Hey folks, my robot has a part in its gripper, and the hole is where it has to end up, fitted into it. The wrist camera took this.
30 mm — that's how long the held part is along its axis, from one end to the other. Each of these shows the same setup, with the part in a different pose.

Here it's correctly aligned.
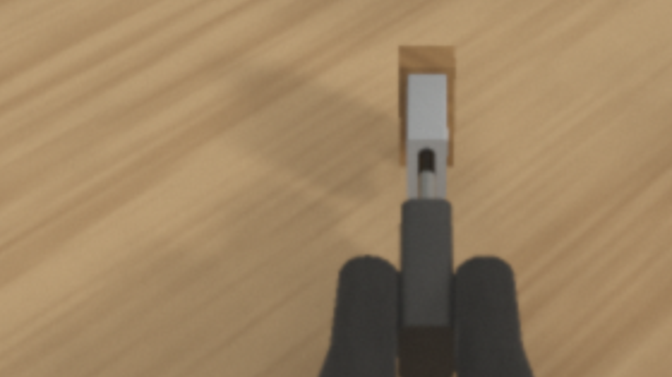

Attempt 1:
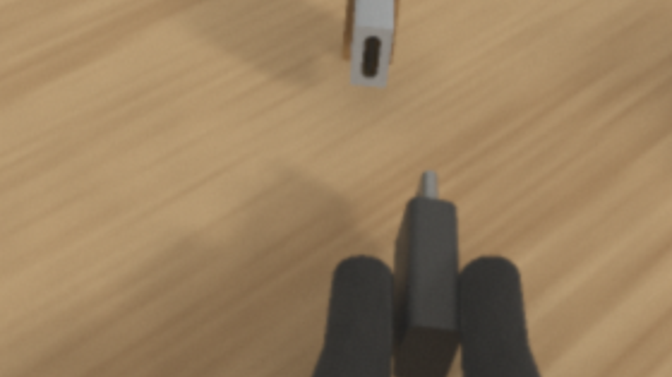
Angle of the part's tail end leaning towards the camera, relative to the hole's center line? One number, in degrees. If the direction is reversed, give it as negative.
0.0
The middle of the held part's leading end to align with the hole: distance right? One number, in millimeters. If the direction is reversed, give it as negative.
-8.5
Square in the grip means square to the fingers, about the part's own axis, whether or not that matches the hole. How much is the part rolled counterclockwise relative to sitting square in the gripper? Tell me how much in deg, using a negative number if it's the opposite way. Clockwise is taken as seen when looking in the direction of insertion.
-12.7
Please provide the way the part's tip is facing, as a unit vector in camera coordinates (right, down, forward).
[-0.01, -0.70, 0.71]

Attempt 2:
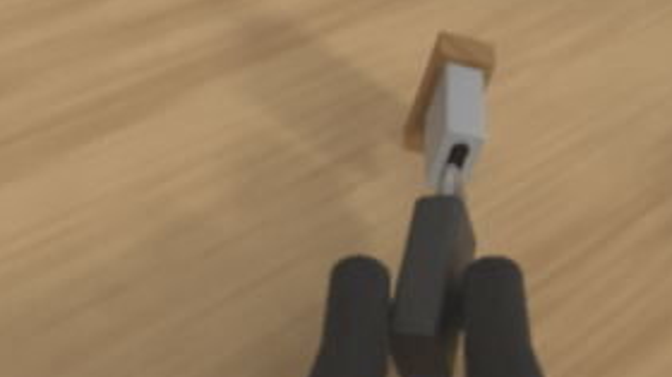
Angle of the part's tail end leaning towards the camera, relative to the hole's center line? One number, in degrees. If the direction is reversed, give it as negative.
-4.8
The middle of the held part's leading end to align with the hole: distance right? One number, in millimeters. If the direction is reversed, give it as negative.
0.0
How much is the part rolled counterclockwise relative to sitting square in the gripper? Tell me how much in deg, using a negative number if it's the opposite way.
13.1
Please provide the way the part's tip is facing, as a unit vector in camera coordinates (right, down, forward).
[0.16, -0.75, 0.64]

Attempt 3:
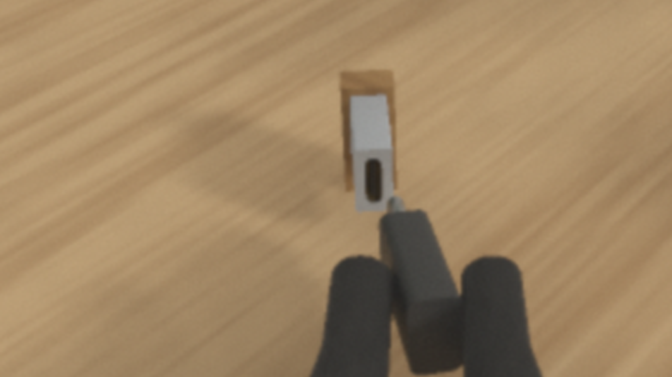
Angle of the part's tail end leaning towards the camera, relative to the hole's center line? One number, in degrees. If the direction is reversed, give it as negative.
7.7
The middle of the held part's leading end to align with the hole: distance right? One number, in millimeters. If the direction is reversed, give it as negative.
-2.7
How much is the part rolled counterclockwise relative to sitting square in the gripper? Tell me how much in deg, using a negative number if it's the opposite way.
1.4
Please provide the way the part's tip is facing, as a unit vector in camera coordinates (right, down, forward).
[-0.20, -0.47, 0.86]

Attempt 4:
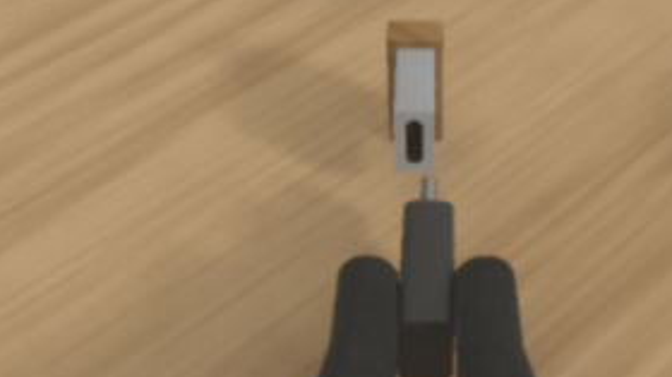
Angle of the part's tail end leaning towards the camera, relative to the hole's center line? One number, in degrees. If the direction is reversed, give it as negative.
2.3
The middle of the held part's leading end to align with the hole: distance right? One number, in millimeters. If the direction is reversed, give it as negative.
-2.3
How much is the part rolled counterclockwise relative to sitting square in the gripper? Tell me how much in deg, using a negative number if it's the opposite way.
0.0
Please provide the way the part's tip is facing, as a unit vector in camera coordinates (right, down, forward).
[0.02, -0.66, 0.75]

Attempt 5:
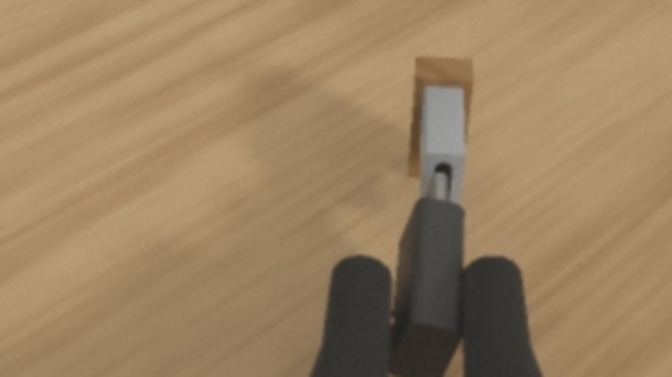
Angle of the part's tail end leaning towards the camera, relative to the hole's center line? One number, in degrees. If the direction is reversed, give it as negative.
0.2
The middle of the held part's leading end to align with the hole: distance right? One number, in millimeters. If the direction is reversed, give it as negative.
1.3
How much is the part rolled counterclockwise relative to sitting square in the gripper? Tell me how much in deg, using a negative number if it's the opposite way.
-16.6
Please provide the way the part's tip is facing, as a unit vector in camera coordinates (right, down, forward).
[0.04, -0.68, 0.73]

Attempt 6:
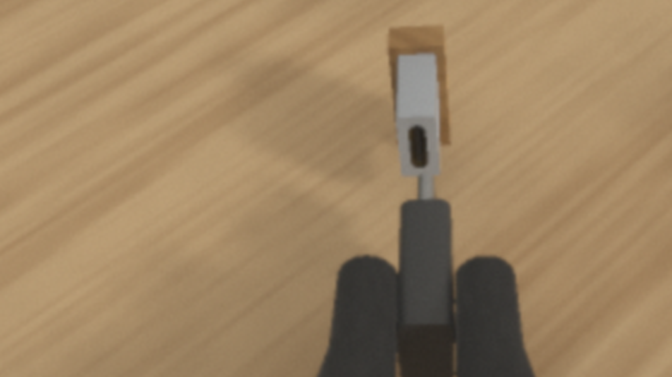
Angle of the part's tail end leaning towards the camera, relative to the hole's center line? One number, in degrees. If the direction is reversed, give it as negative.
0.6
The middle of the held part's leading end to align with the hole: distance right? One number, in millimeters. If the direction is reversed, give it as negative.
-1.3
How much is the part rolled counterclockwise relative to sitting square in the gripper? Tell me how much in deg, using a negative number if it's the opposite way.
2.3
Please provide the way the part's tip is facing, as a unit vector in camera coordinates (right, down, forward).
[0.00, -0.68, 0.74]

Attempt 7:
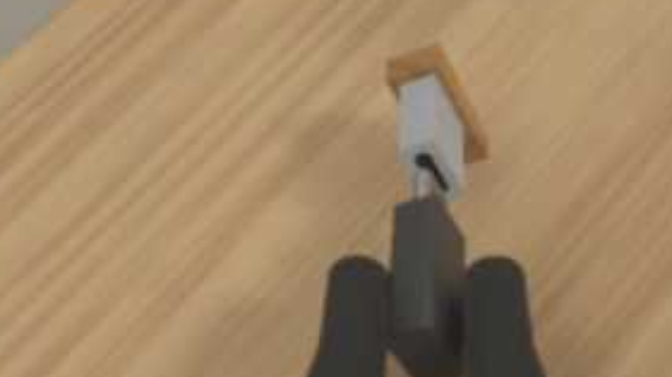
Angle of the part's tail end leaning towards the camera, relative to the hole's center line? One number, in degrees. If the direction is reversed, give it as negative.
-3.0
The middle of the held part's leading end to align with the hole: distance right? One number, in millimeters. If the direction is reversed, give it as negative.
0.0
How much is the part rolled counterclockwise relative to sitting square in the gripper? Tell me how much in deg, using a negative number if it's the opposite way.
24.5
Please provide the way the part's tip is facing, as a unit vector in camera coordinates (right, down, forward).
[0.03, -0.72, 0.69]
